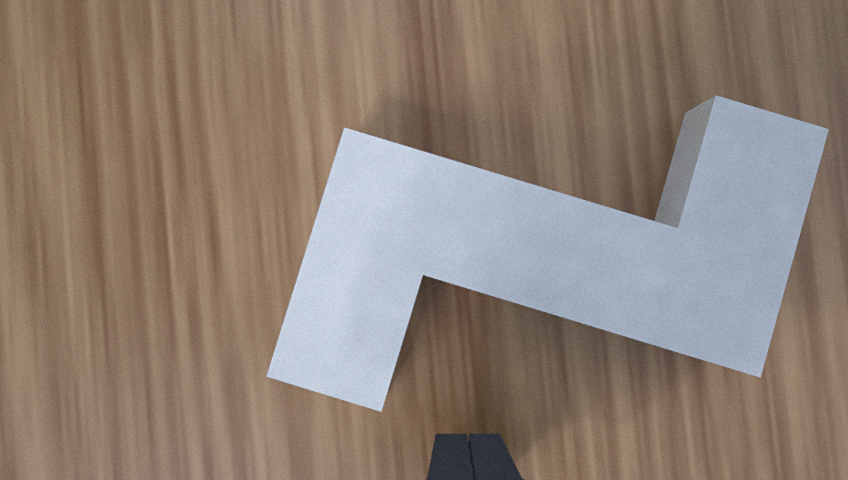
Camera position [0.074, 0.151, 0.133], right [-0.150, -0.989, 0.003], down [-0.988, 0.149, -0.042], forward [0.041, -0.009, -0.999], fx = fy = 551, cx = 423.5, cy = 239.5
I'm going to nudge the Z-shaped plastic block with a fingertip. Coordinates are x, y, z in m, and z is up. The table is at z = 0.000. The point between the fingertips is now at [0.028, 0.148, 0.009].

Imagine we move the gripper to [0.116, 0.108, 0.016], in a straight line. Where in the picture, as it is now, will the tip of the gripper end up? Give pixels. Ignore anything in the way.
[593, 40]

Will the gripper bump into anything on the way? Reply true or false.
true
